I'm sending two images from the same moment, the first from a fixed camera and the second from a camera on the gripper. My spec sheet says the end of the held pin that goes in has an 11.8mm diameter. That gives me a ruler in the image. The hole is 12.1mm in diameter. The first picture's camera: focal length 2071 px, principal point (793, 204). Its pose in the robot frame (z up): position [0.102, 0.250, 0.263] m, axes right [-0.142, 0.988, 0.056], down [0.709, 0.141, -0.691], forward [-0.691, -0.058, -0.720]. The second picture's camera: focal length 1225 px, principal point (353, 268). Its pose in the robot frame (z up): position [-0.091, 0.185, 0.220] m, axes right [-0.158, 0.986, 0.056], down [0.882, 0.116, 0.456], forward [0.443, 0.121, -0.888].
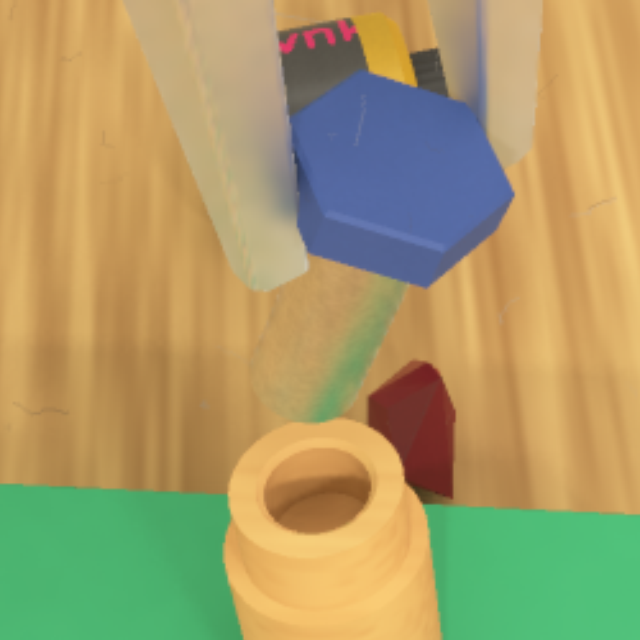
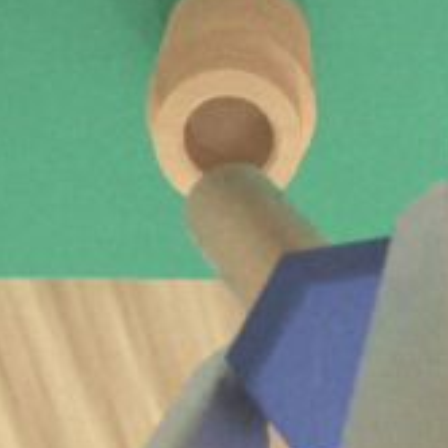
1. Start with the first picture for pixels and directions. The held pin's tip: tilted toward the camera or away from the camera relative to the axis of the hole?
Away
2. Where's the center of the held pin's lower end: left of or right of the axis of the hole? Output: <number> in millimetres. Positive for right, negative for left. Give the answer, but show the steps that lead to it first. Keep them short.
Tip at (304, 377), hole at (316, 485)
Gap along the axis ≈ 20.4 mm
Pushed straight in, it lands at (324, 490)
Its miss has a component of 7.2 px right
Scale that way ≈ 9.0 px/mm
Offset = 7.2 / 9.0 = 0.8 mm
Final answer: 0.8
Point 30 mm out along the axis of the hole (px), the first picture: (285, 314)
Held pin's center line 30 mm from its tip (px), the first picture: (381, 203)
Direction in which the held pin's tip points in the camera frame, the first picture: [-0.41, 0.62, 0.67]
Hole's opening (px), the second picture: (228, 141)
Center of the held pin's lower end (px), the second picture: (231, 209)
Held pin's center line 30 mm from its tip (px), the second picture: (330, 329)
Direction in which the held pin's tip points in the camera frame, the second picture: [-0.41, -0.43, 0.80]
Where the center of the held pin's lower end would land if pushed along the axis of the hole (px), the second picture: (236, 145)
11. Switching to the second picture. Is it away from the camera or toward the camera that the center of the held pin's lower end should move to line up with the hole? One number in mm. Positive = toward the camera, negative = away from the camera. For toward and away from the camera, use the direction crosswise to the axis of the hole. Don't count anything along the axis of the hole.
0.5
